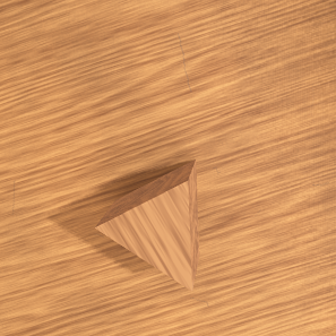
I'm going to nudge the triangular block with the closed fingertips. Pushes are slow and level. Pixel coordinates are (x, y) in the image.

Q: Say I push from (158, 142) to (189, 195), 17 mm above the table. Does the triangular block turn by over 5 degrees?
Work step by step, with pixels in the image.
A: In the image, it goes mostly down.
The center of mass is at (164, 219).
The push's line passes right of the center of mass.
Pushing down, right of the center of mass, turns it clockwise.
Answer: Yes.
